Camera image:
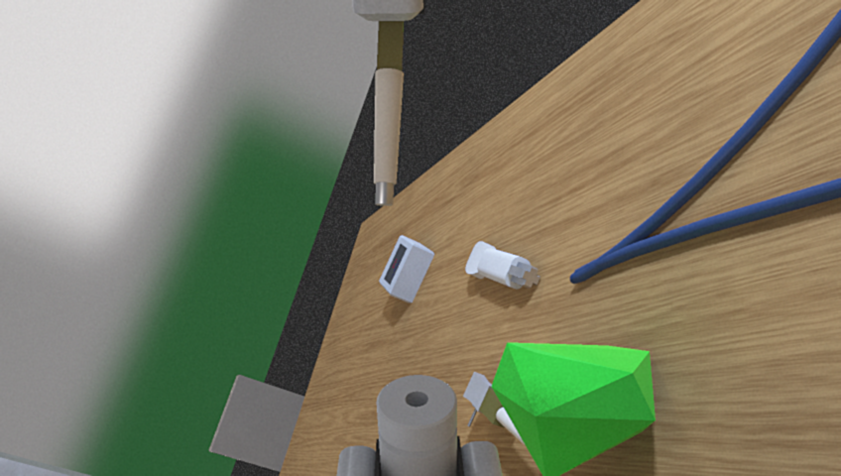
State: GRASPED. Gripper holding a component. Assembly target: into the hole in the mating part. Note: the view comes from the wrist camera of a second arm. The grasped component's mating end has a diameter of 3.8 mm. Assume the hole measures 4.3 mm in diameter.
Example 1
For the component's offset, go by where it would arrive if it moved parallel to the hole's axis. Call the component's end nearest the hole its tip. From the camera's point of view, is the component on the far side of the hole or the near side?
The far side
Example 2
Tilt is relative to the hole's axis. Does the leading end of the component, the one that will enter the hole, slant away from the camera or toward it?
toward
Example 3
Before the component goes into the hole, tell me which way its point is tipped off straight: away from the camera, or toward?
Toward
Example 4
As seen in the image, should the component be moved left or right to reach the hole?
Right
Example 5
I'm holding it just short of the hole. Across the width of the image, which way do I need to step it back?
To the right.
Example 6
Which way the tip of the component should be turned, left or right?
It should be turned to the right.
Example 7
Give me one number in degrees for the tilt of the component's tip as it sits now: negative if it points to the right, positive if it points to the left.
+4.8°
